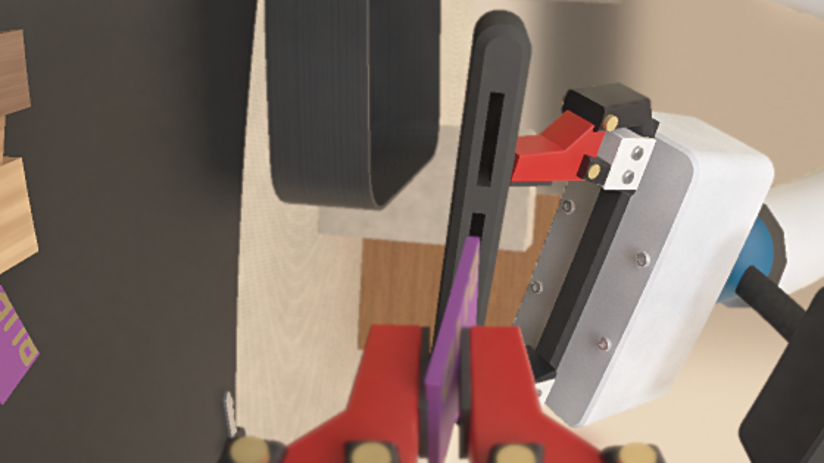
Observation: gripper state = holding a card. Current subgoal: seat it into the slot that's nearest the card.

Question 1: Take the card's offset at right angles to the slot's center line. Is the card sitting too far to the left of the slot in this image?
Yes

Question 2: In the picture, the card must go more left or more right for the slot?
More right

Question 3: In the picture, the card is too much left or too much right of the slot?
Too much left

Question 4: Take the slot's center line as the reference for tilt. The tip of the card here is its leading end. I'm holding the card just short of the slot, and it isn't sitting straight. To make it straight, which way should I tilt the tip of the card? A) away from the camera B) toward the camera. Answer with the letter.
A

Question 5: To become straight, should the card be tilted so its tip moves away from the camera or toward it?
It should be tilted so its tip moves away from the camera.

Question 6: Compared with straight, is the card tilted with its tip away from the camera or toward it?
It's tilted with its tip toward the camera.

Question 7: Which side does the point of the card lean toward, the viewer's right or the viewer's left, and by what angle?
The viewer's right, 11.1°

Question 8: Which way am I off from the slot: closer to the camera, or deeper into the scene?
Deeper into the scene.

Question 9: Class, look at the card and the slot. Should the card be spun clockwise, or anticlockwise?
clockwise

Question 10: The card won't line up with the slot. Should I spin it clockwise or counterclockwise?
Spin it 5.5° clockwise.
